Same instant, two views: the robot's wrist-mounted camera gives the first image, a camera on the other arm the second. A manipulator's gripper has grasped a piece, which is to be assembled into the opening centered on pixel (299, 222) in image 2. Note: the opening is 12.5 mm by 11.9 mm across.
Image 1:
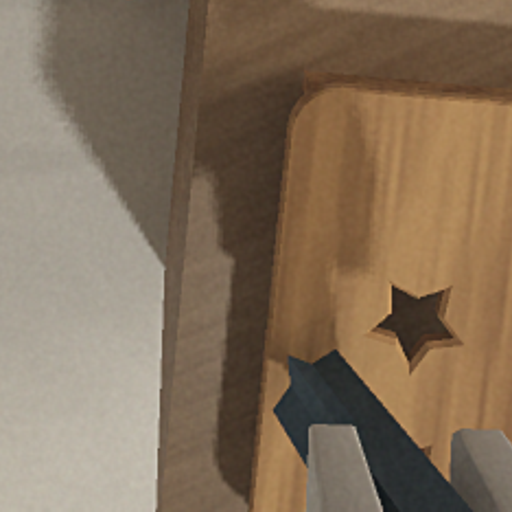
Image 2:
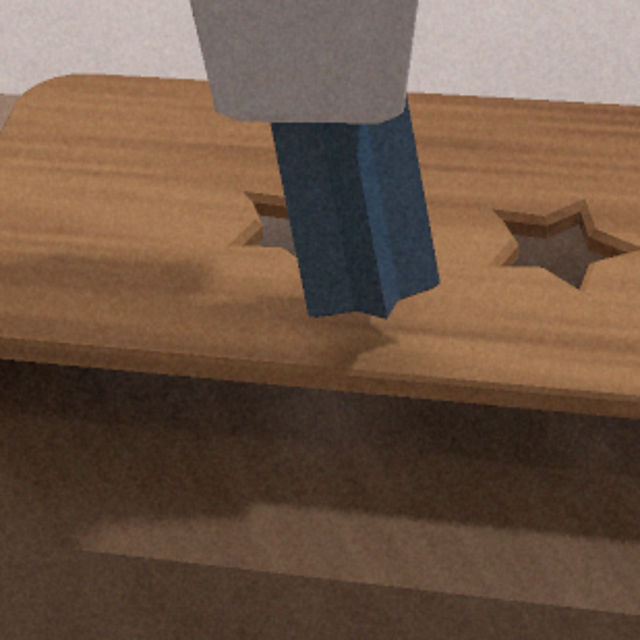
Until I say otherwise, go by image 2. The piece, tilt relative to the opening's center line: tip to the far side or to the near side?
near side
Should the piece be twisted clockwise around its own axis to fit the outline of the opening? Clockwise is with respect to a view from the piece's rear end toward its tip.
yes
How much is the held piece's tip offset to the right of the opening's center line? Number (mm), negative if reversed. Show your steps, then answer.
Tip at [369, 296], opening at [299, 222]
Gap along the axis ≈ 3.6 mm
Pushed straight in, it lands at [369, 328]
Its miss has a component of 69.1 px right
Scale that way ≈ 10.73 px/mm
Offset = 69.1 / 10.73 = 6.4 mm
Answer: 6.4
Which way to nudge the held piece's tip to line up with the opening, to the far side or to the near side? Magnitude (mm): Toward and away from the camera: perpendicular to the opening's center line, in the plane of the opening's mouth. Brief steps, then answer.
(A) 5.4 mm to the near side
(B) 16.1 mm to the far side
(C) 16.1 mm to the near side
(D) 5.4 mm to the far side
Image 2: tip at [369, 296], opening at [299, 222]
Image 1: tip at [311, 388], opening at [415, 324]
Let g be the gap along the axis, d the offset away from image 2's camera, and s the offset to the right in image 2
s ≈ 6.4 mm
In image 2 it looks -6.5 mm out along the axis: 0.81 g + 0.58 d - 0.01 s = -6.5
In image 1 it looks -17.3 mm across the axis (right is positive): 0.93 d - 0.37 s = -17.3
Solving: g = 3.6 mm, d = -16.1 mm
Answer: B
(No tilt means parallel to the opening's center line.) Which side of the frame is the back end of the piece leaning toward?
Left
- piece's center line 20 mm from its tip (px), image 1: [378, 482]
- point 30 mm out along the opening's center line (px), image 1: [496, 511]
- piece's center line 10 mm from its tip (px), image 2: [350, 191]
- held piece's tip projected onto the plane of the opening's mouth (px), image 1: [307, 370]
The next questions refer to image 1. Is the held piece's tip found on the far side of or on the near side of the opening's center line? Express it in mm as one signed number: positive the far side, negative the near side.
1.8
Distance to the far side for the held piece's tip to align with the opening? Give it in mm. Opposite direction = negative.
-1.8
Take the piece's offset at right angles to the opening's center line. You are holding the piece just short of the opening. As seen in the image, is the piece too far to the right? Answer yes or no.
No
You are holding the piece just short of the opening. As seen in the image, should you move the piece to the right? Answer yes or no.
Yes
